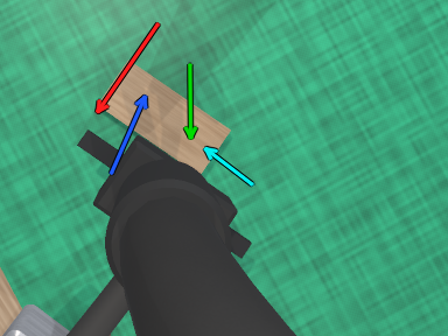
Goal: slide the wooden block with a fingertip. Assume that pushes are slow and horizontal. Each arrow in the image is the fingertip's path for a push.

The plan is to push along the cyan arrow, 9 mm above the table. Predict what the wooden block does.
It slides along with almost no turn.
